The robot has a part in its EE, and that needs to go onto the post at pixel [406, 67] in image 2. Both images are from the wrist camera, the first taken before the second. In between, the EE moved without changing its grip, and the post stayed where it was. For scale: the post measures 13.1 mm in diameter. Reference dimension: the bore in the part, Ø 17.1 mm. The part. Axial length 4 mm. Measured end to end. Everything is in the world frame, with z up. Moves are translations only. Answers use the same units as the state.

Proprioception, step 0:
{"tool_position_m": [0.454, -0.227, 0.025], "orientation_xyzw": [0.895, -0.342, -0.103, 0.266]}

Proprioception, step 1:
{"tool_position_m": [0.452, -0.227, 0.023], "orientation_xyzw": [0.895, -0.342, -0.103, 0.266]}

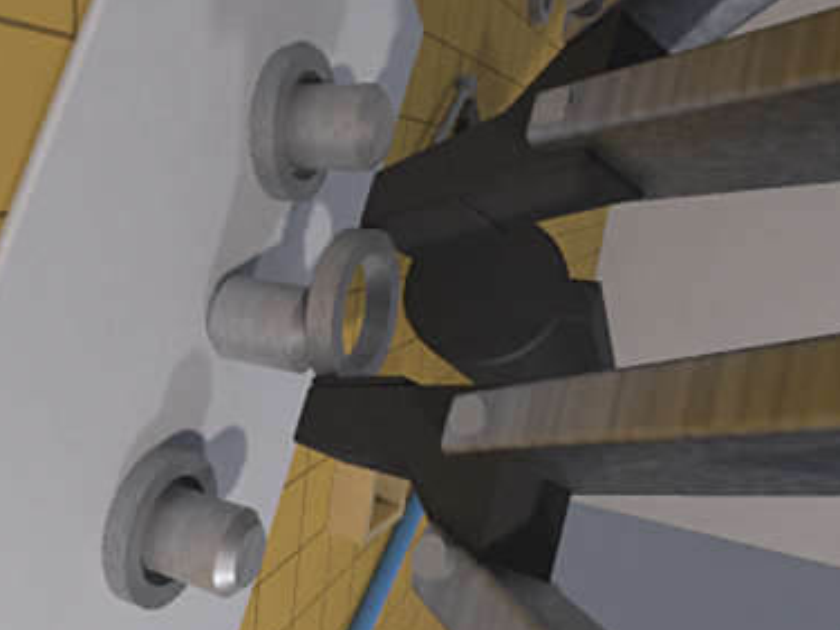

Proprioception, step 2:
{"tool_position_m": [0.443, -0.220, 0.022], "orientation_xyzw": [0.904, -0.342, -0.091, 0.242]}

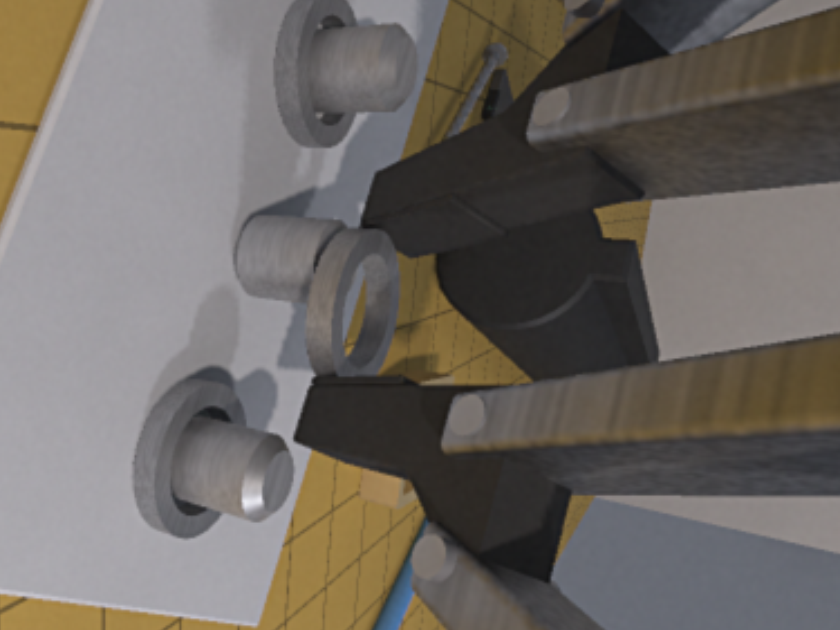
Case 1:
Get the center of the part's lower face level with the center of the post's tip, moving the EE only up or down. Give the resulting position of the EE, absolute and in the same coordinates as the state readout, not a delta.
[0.443, -0.220, 0.022]
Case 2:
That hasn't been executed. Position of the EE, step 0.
[0.454, -0.227, 0.025]
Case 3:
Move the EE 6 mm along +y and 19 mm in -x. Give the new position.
[0.424, -0.214, 0.022]
